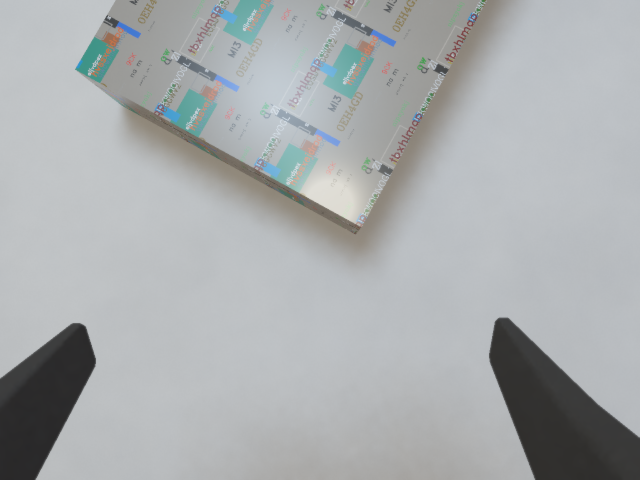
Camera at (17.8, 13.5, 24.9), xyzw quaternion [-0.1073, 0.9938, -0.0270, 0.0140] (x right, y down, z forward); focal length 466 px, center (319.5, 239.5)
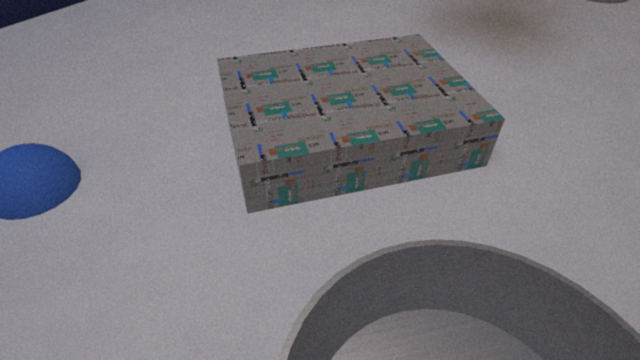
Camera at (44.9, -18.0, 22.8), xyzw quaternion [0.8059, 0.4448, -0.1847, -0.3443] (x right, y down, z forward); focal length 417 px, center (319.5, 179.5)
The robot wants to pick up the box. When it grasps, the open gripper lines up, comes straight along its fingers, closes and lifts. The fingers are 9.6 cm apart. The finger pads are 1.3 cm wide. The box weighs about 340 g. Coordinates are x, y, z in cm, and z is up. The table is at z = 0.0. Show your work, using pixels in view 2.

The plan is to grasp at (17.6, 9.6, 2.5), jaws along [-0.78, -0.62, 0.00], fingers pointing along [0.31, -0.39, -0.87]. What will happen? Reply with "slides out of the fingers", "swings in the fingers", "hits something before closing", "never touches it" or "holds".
Open fingertips: (359, 54) and (454, 71)
Their height above the table: 2.5 cm
Way in: clear.
The fingers overlap it by 2.9 cm from their tips.
They meet a corner or a slope.
That's too steep for friction to hold.
Answer: slides out of the fingers
